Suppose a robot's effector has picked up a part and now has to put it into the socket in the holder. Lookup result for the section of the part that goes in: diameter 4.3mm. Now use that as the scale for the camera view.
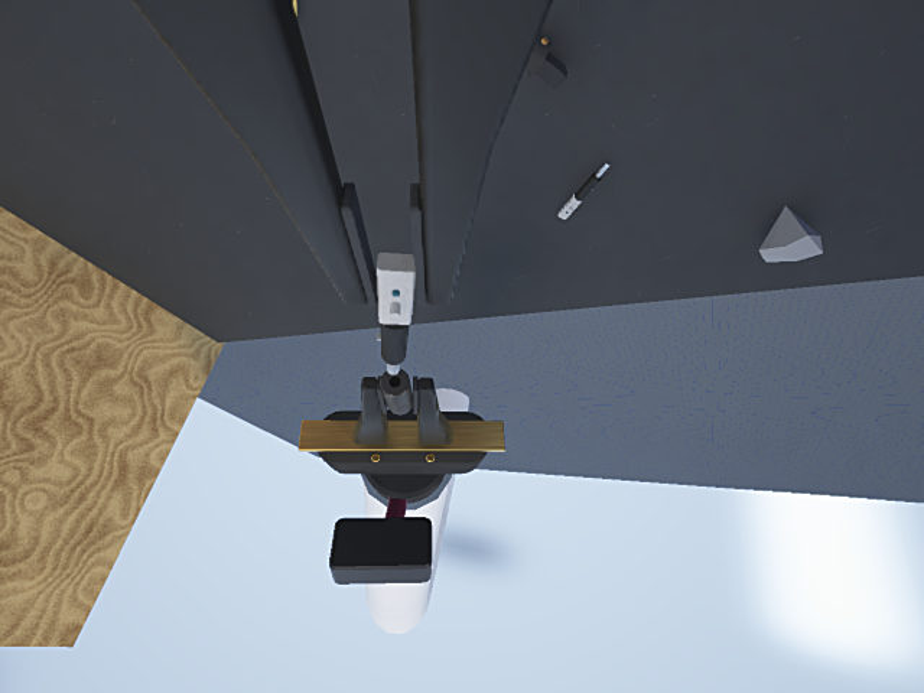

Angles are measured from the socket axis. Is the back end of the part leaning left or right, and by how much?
Right, 6°
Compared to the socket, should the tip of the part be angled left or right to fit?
Right.
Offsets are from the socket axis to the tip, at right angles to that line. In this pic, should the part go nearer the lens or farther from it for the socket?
Farther
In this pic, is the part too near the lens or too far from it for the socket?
Too near
